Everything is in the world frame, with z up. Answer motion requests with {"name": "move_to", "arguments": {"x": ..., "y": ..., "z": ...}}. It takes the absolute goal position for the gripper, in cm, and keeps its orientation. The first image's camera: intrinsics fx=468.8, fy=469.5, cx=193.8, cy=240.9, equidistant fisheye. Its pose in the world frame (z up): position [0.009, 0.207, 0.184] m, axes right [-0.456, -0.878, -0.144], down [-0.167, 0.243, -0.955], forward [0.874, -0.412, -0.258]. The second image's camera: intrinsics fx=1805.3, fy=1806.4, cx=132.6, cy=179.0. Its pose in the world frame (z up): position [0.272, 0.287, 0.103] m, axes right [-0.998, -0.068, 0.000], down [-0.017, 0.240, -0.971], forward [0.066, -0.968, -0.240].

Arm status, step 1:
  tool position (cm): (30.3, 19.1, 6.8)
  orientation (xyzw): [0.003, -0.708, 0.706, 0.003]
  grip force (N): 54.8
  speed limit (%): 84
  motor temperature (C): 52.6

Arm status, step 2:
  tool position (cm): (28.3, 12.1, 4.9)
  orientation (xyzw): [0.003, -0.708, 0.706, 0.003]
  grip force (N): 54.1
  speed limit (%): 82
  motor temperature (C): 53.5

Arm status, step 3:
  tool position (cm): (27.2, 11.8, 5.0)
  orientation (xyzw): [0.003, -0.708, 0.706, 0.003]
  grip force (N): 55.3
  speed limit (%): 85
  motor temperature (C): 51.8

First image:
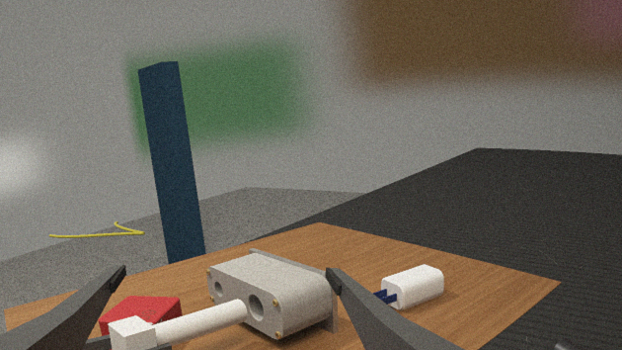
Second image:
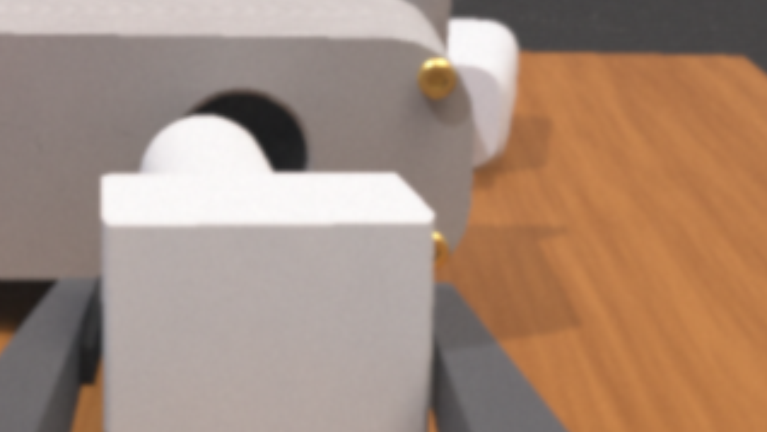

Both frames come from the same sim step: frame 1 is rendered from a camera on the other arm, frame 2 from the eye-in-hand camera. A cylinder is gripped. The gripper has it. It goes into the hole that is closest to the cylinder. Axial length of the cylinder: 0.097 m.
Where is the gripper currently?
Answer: (27.2, 11.8, 5.0)
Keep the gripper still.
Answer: {"name": "move_to", "arguments": {"x": 27.2, "y": 11.8, "z": 5.0}}
